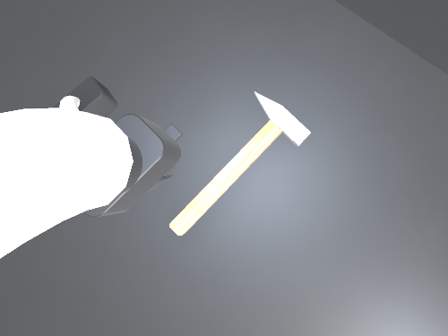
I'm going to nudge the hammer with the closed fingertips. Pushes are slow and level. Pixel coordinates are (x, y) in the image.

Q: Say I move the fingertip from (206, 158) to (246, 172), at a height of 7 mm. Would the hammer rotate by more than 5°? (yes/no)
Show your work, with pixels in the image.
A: In the image, it goes mostly right.
The center of mass is at (277, 127).
The push's line passes below the center of mass.
Pushing right, below the center of mass, turns it counterclockwise.
Answer: yes
